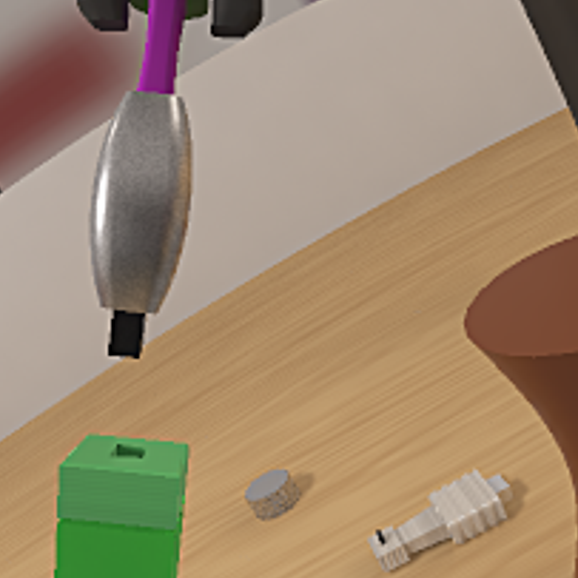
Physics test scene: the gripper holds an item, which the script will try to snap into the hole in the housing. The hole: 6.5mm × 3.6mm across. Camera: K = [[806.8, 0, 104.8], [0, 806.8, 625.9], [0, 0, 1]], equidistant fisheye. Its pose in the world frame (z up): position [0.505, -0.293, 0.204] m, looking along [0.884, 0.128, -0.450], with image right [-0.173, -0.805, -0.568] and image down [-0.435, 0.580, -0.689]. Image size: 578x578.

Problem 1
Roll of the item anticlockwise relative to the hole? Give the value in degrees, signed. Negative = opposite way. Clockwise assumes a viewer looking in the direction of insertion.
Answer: +4
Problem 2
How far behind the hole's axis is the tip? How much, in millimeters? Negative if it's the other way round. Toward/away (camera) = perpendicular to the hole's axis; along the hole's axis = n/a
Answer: 0
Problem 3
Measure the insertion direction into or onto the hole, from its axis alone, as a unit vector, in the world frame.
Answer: [0.00, 0.62, -0.78]
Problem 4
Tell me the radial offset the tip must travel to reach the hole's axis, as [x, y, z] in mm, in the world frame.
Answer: [-0.4, -0.9, -0.7]
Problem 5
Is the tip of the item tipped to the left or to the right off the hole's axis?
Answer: Left
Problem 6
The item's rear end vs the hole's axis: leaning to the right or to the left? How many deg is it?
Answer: 3° right
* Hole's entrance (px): [129, 451]
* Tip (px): [125, 354]
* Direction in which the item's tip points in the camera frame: [-0.11, 0.89, 0.44]
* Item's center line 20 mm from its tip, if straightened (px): [137, 175]
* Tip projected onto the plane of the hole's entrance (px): [119, 450]
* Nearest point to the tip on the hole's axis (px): [135, 355]
